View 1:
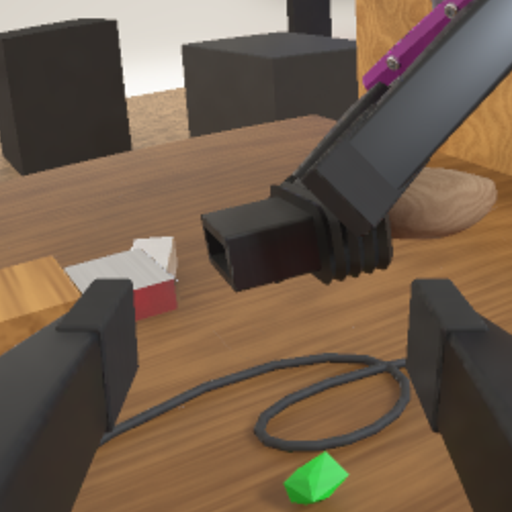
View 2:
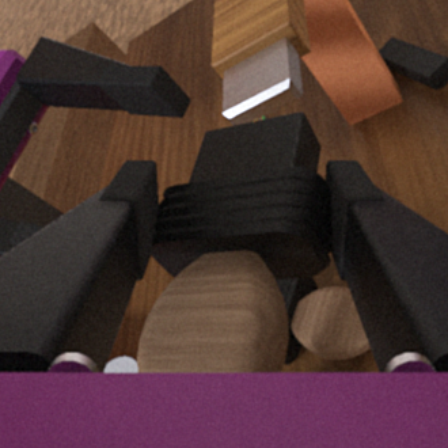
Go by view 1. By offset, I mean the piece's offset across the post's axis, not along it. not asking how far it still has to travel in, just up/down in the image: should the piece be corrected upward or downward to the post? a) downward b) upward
a
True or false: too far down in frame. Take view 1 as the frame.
False
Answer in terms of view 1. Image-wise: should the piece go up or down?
Down
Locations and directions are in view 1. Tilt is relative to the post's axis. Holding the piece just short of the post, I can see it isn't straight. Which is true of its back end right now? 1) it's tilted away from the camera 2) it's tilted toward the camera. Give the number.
2
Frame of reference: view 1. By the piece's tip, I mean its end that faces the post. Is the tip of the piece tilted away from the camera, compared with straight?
Yes
